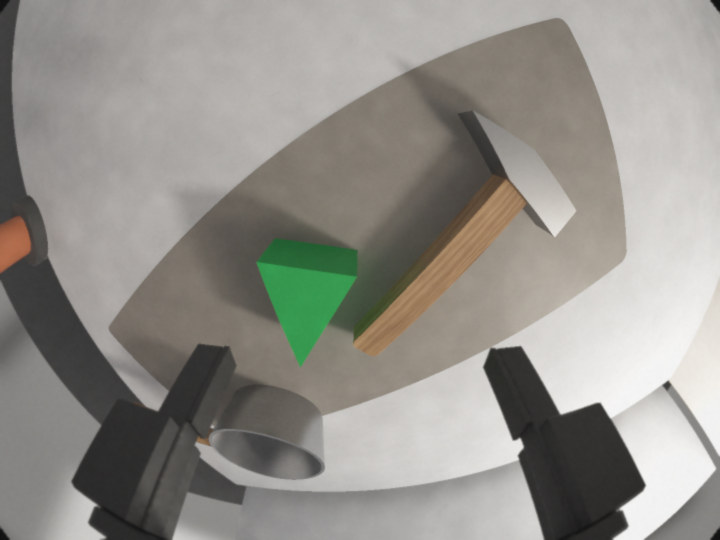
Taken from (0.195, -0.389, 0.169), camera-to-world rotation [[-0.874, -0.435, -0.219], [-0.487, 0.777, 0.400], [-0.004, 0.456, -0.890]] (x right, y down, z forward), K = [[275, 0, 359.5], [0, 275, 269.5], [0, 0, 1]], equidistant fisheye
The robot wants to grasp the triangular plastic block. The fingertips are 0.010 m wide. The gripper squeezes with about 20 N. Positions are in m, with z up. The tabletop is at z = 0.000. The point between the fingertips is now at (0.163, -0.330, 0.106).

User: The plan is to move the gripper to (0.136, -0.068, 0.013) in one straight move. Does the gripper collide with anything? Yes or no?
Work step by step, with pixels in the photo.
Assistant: Path of the gripper's tip: (359, 362) to (273, 437)
Height above the table: 0.106 m to 0.013 m
After 0.161 m, a finger hits the pan at (238, 429).
Answer: Yes
